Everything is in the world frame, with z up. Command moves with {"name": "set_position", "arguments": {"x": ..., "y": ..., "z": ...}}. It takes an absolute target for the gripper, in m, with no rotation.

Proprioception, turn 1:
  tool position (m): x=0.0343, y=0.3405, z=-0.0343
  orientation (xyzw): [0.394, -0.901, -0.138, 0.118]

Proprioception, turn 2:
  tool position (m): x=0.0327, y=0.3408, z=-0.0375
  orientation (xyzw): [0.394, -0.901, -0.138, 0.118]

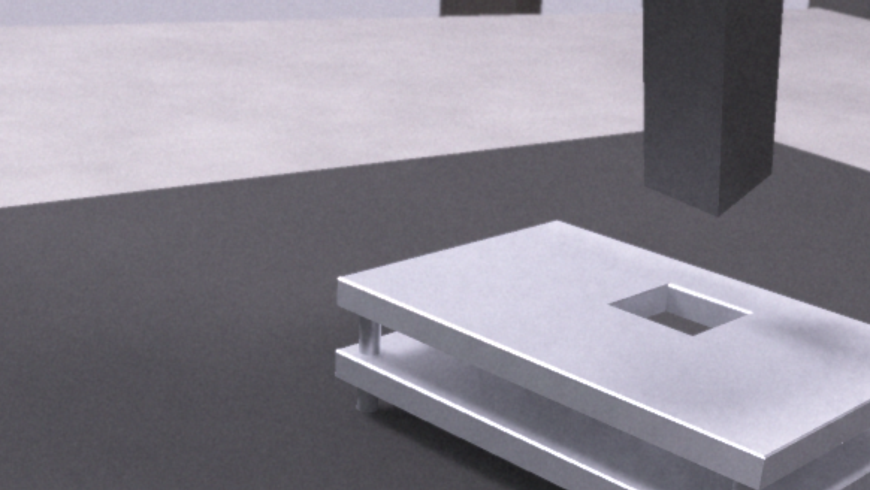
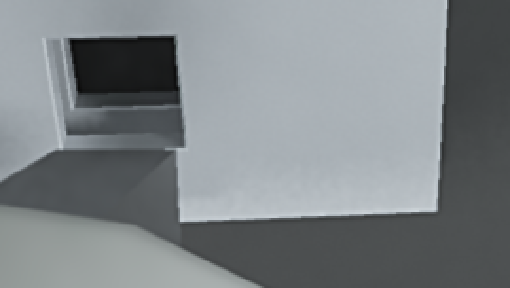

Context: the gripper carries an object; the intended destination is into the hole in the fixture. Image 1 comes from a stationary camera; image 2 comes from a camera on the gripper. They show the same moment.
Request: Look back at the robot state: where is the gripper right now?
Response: x=0.0327, y=0.3408, z=-0.0375
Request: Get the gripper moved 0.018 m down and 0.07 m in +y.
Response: {"name": "set_position", "arguments": {"x": 0.0327, "y": 0.4108, "z": -0.0555}}
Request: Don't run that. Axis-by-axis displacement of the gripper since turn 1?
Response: x=-0.0016, y=0.0003, z=-0.0032
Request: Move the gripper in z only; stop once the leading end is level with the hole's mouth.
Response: {"name": "set_position", "arguments": {"x": 0.0327, "y": 0.3408, "z": -0.0655}}
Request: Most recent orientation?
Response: [0.394, -0.901, -0.138, 0.118]
